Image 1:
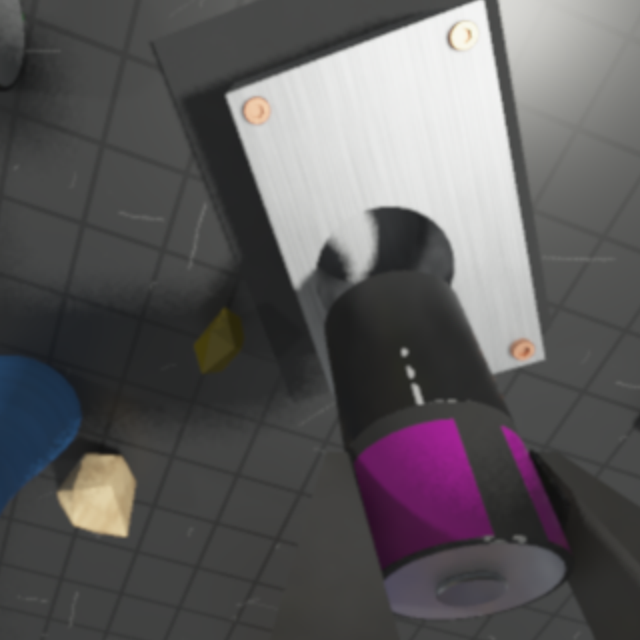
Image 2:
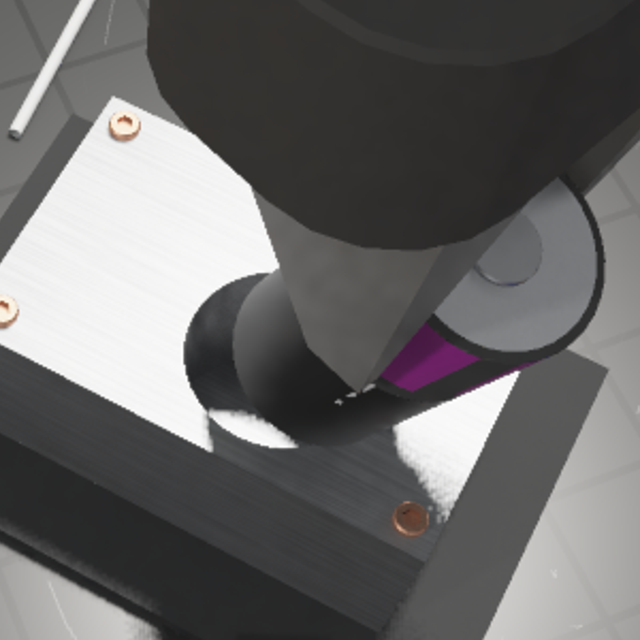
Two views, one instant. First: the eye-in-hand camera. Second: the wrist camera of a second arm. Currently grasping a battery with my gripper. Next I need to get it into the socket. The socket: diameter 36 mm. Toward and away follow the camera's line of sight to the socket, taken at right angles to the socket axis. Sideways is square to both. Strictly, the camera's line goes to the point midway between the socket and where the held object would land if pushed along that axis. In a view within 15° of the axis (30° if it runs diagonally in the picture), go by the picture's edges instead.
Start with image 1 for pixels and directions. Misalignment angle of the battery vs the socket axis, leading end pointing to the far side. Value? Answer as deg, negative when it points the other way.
-17
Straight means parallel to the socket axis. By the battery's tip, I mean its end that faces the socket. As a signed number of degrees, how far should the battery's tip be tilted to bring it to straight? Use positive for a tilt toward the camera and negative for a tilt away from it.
-17°
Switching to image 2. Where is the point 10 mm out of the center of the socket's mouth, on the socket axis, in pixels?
(289, 332)
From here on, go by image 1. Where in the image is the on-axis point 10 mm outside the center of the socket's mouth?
(392, 289)
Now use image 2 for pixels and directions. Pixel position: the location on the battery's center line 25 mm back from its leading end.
(385, 316)
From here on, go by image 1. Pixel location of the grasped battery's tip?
(391, 322)
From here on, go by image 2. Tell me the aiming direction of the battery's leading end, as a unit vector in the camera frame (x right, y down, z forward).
[-0.25, 0.23, 0.94]
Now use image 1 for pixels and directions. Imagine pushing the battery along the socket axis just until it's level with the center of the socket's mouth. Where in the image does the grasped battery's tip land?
(381, 300)
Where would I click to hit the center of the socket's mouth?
(384, 273)
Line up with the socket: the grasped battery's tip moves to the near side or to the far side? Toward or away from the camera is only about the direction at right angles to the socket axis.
Near side
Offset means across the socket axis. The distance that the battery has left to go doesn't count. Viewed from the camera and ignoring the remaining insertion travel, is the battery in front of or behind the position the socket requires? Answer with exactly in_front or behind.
behind
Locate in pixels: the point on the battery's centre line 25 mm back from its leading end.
(416, 406)
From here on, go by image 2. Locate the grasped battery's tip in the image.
(321, 353)
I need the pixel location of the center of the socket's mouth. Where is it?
(281, 357)
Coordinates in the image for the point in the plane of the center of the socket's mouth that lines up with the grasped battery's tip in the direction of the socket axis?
(309, 385)
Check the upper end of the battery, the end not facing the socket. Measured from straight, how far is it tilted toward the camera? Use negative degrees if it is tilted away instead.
7°
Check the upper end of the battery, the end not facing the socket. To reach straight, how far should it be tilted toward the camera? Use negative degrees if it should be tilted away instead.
-7°
